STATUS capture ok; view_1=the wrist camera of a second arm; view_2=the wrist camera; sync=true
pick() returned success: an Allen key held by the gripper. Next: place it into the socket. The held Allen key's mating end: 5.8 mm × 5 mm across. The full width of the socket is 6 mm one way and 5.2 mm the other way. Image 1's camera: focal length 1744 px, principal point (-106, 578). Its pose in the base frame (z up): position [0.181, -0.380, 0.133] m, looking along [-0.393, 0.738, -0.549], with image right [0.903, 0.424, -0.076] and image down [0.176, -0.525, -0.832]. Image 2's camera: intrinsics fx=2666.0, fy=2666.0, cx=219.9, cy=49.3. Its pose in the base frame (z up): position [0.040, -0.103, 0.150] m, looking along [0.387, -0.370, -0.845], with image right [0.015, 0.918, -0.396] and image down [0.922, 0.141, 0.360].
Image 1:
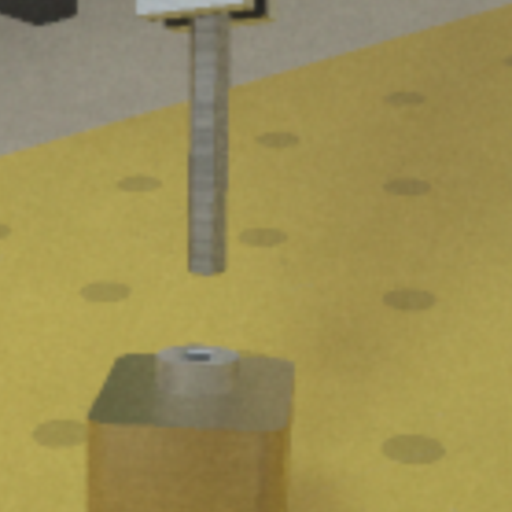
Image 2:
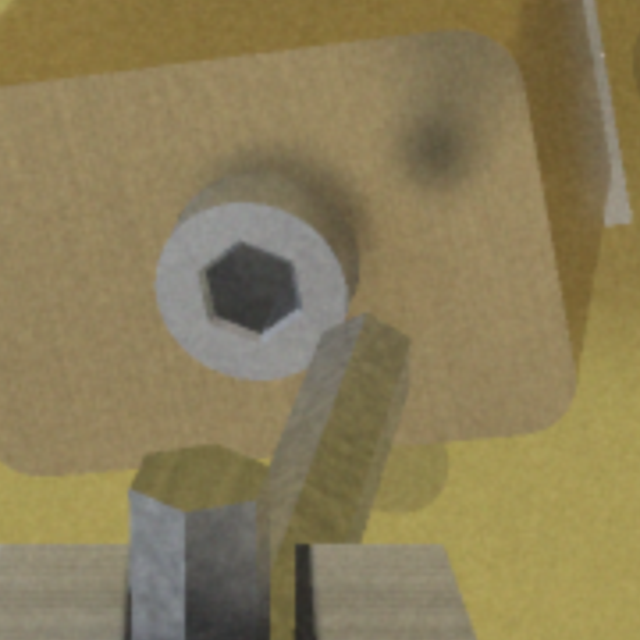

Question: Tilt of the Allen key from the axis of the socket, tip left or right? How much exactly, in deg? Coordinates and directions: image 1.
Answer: right, 1 degree
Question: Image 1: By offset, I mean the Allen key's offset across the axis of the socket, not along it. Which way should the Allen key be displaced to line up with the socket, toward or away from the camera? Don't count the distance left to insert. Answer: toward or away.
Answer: toward
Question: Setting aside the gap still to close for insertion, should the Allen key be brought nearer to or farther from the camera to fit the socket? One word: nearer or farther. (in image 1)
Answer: nearer
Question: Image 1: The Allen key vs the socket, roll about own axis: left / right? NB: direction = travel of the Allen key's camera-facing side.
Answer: left
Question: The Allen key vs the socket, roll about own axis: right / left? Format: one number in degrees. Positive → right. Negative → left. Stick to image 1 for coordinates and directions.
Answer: -11
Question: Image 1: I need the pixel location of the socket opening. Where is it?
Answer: (198, 355)
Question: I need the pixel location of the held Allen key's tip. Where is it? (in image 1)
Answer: (206, 272)
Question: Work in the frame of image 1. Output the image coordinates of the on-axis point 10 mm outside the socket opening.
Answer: (200, 286)
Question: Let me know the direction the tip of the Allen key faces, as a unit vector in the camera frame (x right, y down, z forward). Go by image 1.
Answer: [0.05, 0.93, 0.36]
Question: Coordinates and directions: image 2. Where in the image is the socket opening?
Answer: (250, 292)
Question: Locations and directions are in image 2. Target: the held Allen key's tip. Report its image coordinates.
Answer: (367, 356)
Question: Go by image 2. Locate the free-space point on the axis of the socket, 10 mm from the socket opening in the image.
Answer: (217, 367)
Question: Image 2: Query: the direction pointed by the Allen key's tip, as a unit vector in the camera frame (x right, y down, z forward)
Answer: [0.20, -0.32, 0.93]
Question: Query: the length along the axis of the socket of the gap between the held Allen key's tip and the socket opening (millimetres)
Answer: 10.2 mm
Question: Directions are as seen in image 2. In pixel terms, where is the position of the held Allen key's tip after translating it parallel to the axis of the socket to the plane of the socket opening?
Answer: (393, 279)
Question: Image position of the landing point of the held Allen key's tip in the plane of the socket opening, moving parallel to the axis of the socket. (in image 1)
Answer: (203, 340)
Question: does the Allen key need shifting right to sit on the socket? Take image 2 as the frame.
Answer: no
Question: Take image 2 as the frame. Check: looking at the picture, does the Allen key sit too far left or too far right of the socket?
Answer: Too far right
